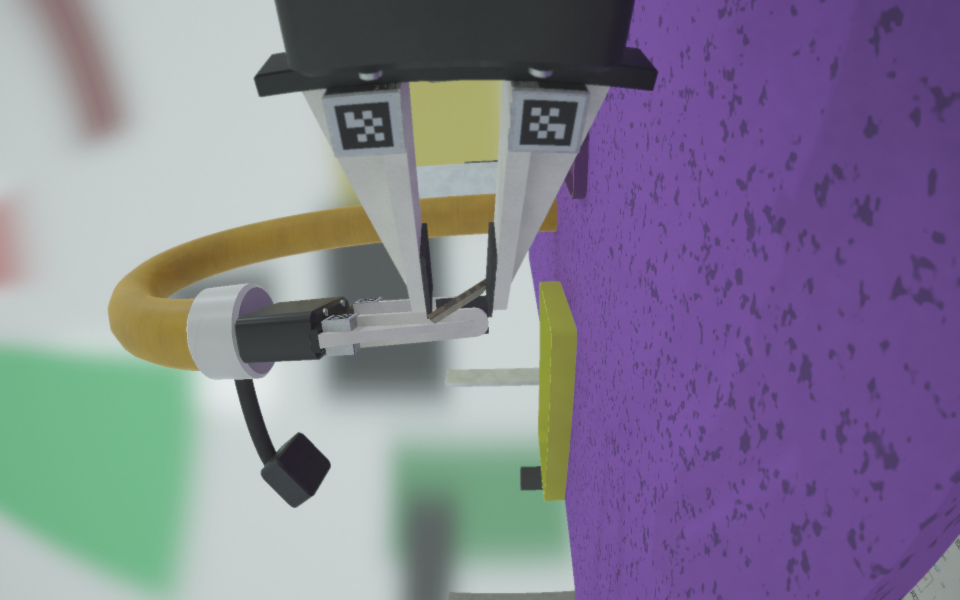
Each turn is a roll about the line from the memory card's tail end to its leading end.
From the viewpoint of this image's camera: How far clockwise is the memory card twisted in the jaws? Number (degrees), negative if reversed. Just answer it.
-31

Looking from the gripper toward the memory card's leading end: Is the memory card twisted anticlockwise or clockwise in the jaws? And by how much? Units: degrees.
31° anticlockwise

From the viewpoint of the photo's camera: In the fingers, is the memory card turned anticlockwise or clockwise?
Anticlockwise

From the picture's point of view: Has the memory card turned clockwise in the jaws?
No

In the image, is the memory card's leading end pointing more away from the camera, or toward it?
Away
